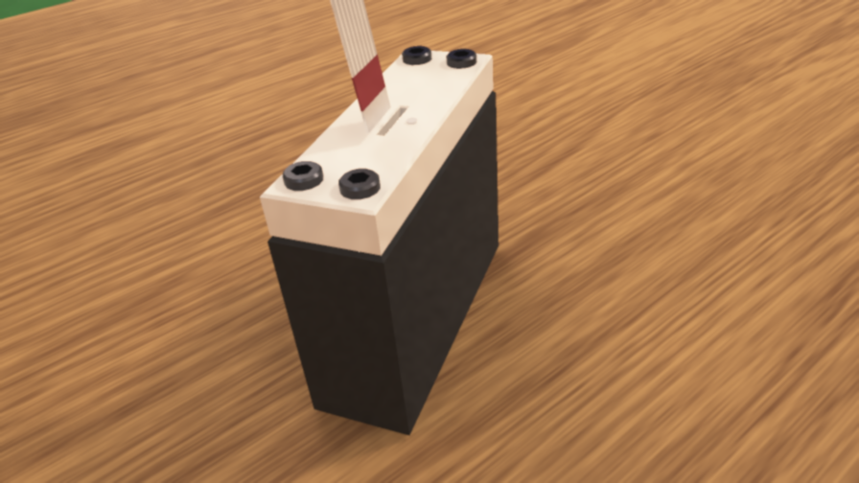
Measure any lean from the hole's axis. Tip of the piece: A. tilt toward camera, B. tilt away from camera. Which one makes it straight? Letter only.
B
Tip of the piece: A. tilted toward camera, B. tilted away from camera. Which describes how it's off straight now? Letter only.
A
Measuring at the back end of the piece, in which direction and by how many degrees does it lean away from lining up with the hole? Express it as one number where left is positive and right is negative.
+7°
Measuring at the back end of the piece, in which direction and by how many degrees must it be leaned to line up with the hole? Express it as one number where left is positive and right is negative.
-7°
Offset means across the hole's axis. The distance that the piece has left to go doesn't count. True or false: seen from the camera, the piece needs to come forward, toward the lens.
False
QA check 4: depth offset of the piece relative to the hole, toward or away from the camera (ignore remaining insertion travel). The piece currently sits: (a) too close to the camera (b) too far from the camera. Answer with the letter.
a
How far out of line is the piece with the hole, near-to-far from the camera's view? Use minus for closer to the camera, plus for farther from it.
-3 mm
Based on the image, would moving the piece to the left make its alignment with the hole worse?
Yes
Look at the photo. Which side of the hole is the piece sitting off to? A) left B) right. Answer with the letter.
A
